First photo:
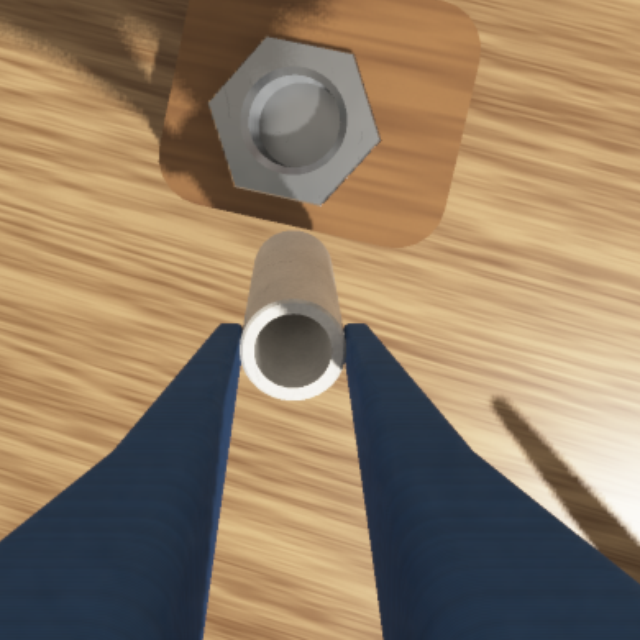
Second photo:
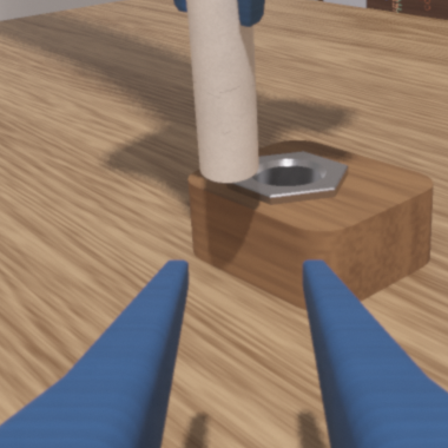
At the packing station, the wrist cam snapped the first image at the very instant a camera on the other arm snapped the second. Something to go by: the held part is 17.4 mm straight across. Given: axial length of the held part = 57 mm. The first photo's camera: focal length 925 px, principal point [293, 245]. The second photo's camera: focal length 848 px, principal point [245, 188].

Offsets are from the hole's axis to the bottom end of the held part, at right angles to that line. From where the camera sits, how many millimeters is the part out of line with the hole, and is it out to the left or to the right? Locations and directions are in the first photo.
1.4 mm, to the right
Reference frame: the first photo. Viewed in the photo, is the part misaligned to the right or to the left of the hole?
Right
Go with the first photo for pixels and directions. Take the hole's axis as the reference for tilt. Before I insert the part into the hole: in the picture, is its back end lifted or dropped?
Dropped
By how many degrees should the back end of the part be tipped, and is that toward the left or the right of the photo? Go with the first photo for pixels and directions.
6.1°, toward the left.
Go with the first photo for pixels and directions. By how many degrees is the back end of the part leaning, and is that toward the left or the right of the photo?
6.1°, toward the right.
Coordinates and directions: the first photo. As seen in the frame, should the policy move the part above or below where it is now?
Above
